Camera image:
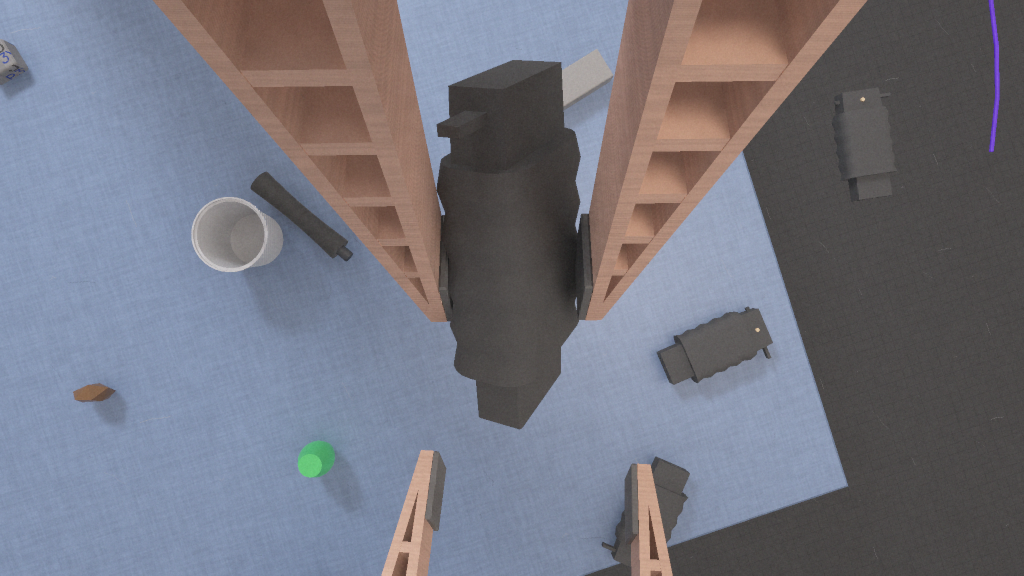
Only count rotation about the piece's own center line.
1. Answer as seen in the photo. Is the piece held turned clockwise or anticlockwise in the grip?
clockwise
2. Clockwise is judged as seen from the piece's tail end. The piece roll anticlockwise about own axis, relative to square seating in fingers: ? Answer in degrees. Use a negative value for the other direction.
-26.2
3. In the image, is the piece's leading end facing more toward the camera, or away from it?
away
